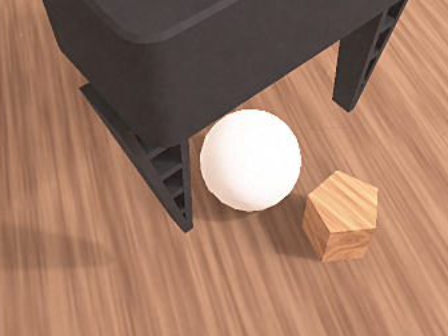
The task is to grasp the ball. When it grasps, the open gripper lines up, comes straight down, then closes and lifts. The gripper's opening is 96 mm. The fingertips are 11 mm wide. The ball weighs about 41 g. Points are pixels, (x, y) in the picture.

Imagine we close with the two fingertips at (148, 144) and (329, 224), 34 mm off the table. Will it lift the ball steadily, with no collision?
No
